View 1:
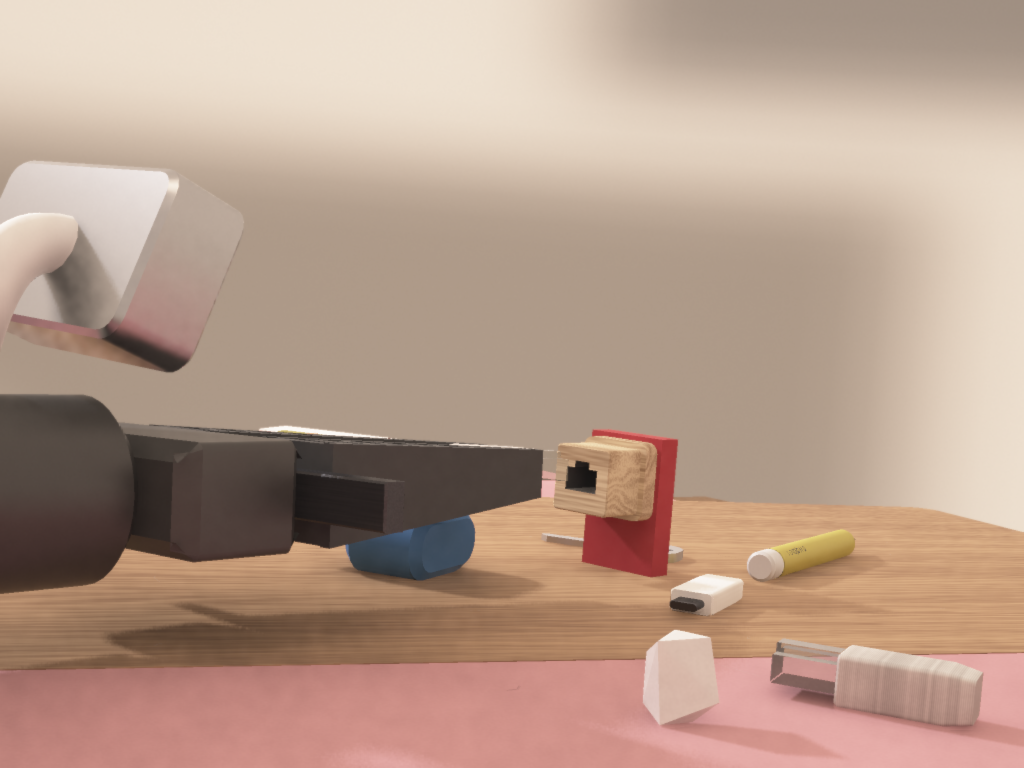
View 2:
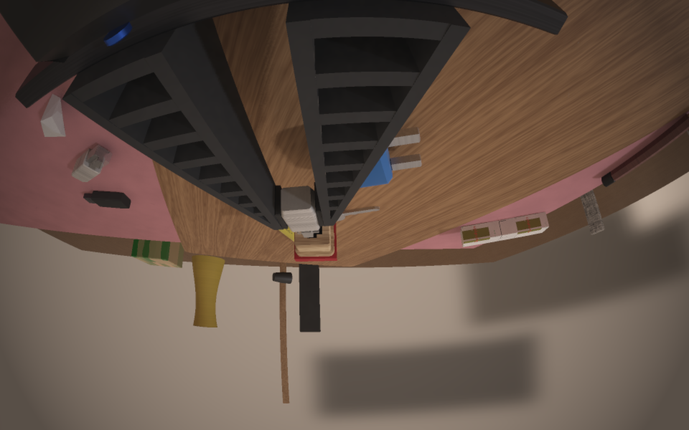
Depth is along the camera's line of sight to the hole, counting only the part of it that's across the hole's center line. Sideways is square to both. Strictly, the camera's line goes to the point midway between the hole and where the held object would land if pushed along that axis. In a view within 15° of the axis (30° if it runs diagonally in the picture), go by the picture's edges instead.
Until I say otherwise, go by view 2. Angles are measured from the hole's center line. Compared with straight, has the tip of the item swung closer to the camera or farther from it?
farther

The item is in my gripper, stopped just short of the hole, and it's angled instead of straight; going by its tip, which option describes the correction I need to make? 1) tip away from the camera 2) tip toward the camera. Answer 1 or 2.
2

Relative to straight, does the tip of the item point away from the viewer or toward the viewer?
away

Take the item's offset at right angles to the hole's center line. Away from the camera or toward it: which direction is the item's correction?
Away from the camera.

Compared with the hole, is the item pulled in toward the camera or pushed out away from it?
Pulled in

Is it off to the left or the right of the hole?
left

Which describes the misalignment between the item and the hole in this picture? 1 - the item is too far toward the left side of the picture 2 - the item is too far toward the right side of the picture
1
